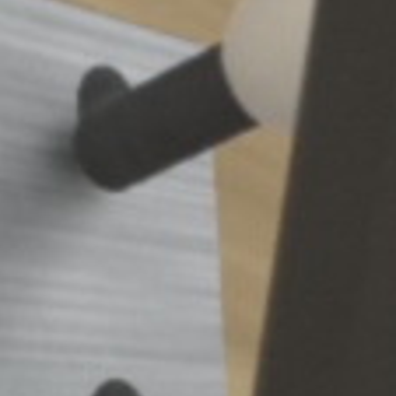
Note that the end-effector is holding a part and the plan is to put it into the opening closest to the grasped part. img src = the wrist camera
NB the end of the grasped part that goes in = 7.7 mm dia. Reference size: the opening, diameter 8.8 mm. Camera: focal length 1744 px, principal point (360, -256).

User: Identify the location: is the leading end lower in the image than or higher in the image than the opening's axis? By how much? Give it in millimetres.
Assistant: 3.2 mm lower
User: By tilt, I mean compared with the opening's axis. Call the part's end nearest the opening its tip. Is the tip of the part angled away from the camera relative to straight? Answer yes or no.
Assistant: yes
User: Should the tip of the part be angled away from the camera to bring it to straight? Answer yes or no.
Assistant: no
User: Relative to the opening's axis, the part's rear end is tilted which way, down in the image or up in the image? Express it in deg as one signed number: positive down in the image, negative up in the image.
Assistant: -10
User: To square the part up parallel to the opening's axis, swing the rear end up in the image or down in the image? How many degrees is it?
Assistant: 10° down
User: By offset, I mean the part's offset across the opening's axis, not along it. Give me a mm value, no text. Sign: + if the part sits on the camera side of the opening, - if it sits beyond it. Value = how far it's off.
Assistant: 2.8
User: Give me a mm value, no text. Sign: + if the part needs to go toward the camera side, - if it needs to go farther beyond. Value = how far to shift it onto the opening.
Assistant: -2.8
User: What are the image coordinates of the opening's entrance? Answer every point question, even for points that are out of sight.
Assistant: (108, 112)
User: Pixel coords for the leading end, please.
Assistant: (103, 151)
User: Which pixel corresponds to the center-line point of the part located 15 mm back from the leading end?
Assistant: (230, 88)
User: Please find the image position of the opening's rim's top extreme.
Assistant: (98, 64)
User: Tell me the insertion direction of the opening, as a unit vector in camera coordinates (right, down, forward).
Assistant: [-0.85, 0.30, 0.44]
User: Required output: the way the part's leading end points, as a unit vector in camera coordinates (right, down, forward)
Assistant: [-0.77, 0.46, 0.44]
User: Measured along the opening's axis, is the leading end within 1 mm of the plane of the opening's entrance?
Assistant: Yes
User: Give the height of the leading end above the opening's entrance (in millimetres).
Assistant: 0.7
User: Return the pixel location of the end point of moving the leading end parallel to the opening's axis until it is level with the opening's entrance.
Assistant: (97, 153)
